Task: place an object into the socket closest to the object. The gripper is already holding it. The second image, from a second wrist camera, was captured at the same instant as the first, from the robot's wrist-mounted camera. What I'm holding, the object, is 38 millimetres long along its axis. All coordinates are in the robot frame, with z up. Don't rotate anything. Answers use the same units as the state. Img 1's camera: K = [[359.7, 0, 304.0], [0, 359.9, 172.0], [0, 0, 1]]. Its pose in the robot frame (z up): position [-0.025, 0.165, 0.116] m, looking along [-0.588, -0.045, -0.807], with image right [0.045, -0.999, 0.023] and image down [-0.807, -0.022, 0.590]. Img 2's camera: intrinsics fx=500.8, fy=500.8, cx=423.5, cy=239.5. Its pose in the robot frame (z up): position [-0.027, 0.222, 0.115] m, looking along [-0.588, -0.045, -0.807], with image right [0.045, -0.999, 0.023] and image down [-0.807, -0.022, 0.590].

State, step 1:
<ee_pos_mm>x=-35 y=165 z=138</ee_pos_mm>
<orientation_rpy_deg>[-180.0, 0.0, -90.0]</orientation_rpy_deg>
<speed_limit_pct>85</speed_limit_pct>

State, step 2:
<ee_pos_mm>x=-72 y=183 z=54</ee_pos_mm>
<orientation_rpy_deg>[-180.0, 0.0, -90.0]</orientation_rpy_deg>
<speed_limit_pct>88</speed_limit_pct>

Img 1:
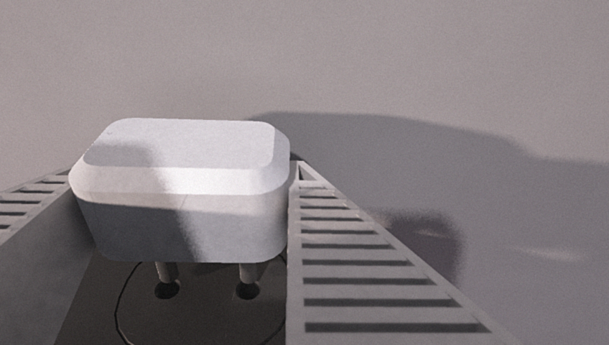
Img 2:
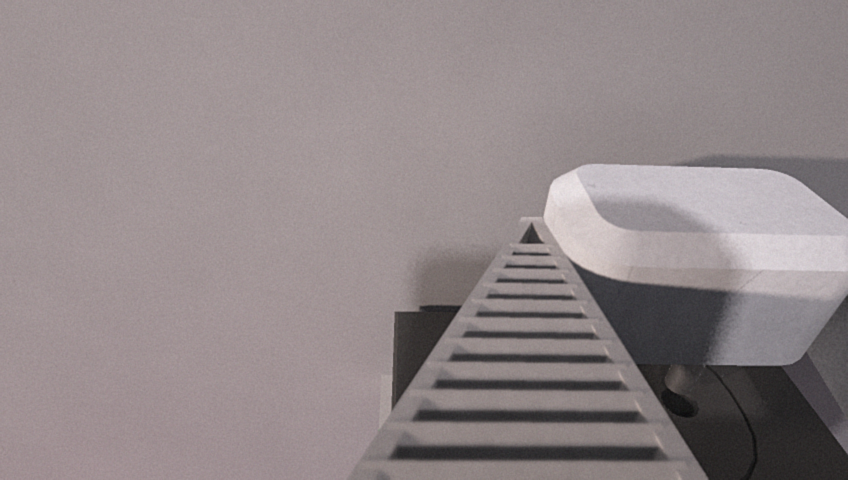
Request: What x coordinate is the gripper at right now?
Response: -72 mm
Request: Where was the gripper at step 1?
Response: x=-35 y=165 z=138
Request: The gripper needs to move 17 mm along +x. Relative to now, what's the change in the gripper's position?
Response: x=17 y=0 z=0
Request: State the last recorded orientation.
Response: [-180.0, 0.0, -90.0]
